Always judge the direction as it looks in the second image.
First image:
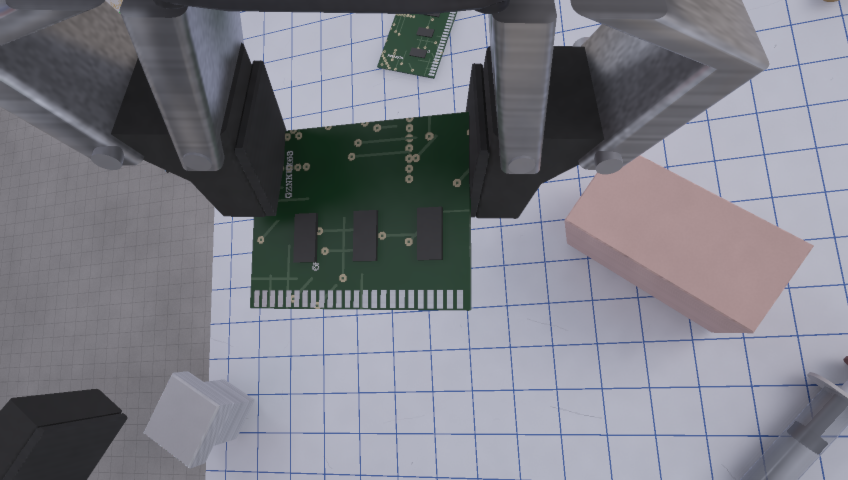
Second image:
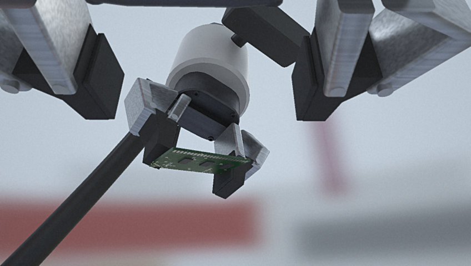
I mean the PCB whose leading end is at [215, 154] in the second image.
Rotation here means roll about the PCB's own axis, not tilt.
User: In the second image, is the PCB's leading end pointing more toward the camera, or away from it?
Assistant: Toward

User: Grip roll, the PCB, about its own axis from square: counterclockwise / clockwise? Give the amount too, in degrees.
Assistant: Counterclockwise, 18°
